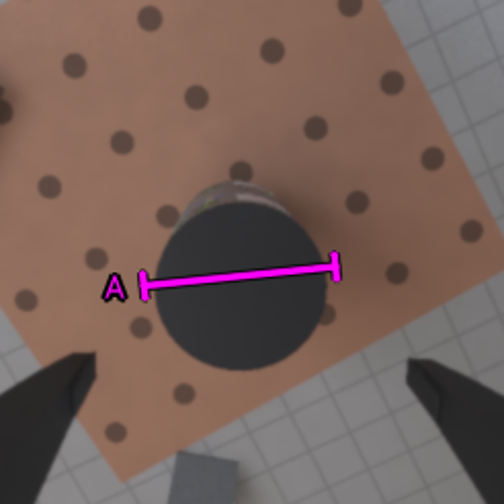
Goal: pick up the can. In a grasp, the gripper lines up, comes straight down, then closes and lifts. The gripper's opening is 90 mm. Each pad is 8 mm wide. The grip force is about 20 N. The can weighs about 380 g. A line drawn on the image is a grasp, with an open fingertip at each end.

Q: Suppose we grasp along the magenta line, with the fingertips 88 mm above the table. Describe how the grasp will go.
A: It's held firmly, and lifts cleanly.
